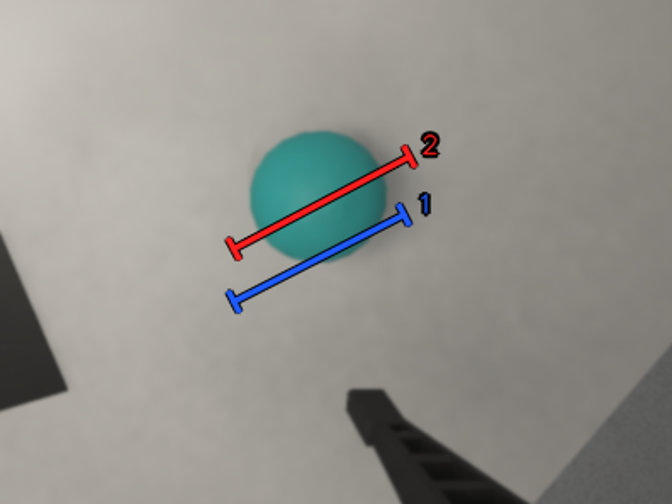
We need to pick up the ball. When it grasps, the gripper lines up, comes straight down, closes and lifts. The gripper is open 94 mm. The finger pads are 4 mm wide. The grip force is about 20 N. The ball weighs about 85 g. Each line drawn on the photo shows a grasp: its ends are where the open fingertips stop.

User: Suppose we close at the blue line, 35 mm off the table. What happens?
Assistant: A finger catches its edge, and pushes it aside.
